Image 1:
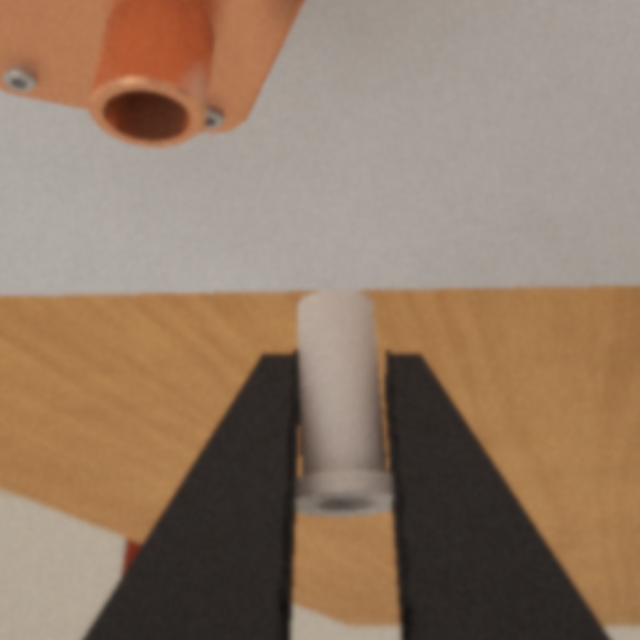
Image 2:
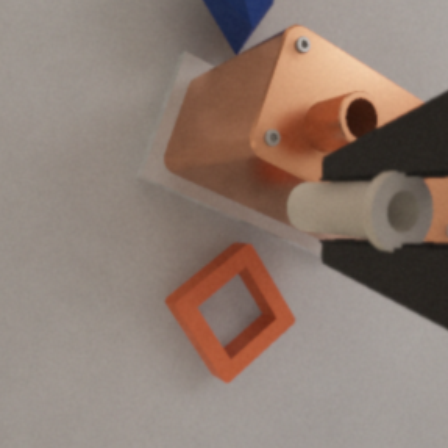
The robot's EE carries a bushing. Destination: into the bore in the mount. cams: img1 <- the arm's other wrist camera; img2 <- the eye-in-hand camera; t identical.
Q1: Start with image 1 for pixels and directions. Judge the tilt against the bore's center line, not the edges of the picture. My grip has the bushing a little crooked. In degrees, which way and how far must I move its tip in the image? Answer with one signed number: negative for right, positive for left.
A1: -2°
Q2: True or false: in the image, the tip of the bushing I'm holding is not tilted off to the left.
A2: False
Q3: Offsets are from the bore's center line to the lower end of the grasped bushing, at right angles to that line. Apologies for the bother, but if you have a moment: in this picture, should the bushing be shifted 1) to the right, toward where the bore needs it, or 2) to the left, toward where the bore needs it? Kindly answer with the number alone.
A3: 2
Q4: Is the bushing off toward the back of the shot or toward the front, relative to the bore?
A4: Toward the back
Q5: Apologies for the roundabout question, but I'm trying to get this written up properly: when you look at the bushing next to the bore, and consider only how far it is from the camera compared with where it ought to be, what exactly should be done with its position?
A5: Move it closer to the camera
